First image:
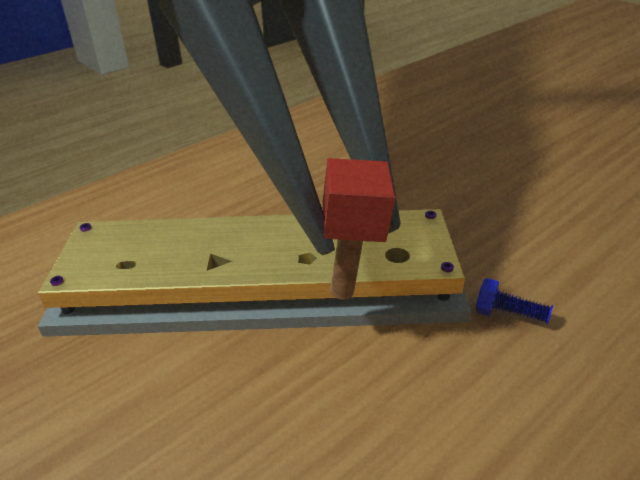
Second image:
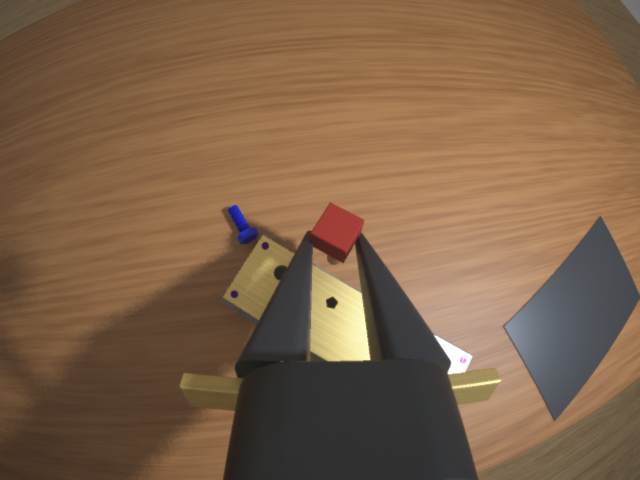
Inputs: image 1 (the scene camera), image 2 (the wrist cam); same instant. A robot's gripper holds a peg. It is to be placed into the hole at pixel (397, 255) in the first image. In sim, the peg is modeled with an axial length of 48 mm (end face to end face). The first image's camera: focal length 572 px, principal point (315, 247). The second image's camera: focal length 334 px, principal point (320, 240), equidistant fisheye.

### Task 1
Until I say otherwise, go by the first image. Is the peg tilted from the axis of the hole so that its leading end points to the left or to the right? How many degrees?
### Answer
7 degrees left
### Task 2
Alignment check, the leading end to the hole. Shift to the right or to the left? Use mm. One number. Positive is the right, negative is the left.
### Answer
20
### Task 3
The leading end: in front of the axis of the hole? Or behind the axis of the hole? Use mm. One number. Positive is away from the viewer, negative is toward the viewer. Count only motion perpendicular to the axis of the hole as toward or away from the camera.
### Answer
-26
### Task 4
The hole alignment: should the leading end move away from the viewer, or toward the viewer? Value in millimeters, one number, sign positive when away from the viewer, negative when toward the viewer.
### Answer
26
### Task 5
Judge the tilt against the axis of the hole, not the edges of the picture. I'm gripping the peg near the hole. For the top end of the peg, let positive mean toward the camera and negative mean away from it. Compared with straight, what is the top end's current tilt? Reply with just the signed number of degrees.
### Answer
3
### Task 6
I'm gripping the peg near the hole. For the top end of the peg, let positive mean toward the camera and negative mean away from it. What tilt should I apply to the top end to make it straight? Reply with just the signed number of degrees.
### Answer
-3
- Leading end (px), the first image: (342, 291)
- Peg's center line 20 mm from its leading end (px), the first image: (348, 248)
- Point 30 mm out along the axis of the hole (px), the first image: (401, 189)
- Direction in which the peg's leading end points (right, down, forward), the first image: [-0.08, 0.76, 0.64]
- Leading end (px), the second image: (333, 258)
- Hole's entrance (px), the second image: (281, 272)
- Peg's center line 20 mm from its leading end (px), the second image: (335, 246)
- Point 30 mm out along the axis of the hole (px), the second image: (279, 263)
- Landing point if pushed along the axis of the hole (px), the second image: (333, 259)
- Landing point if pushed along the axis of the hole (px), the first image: (342, 298)
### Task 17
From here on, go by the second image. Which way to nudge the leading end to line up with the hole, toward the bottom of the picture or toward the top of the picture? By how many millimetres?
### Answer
9 mm down
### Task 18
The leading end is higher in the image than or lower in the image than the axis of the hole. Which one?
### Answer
Higher
